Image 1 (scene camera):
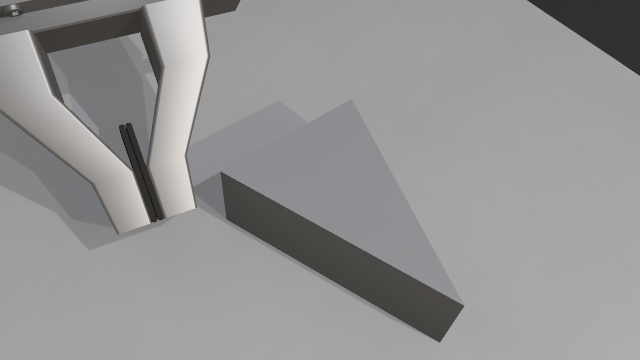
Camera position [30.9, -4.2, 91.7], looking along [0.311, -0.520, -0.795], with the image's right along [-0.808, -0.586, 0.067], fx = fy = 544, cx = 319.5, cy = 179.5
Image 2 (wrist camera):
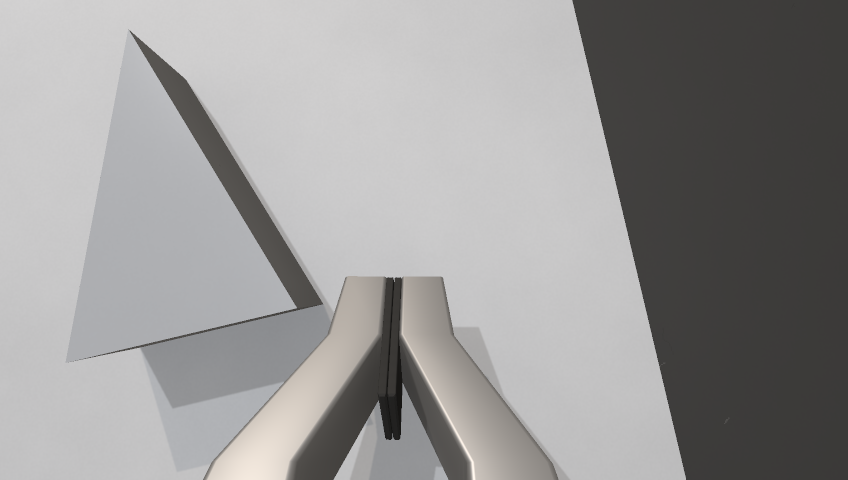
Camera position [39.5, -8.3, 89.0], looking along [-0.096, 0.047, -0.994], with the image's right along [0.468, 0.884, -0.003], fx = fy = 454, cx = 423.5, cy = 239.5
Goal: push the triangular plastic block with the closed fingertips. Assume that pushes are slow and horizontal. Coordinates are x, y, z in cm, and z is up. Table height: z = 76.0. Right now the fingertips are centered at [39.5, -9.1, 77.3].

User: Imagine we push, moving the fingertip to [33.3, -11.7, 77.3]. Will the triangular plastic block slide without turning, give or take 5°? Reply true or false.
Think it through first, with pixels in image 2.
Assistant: The push goes from [396, 305] to [201, 144].
In image 2, it goes mostly left.
The center of mass is at [192, 234].
The push's line passes above the center of mass.
Pushing left, above the center of mass, turns it counterclockwise.
Answer: false
